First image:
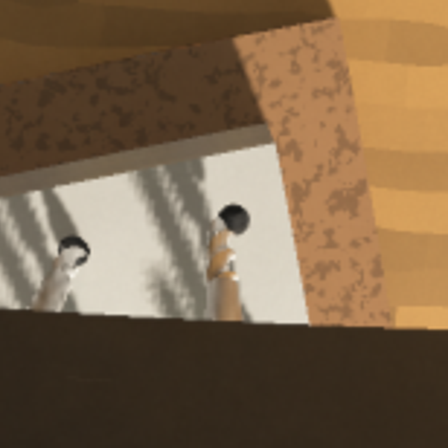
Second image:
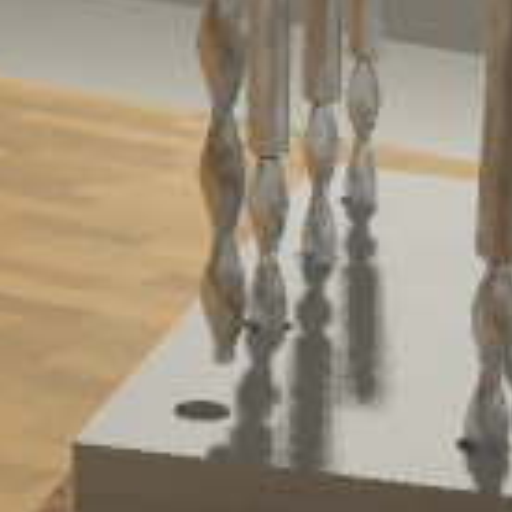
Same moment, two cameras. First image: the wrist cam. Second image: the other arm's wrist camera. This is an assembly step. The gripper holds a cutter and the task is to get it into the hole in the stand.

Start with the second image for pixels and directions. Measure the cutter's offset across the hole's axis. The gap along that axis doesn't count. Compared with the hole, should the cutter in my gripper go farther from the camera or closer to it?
It should go farther from the camera.
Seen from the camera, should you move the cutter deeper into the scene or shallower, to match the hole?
Deeper
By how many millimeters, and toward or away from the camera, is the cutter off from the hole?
0.9 mm toward the camera.
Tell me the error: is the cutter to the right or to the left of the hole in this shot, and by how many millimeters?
To the right, 2.1 millimeters
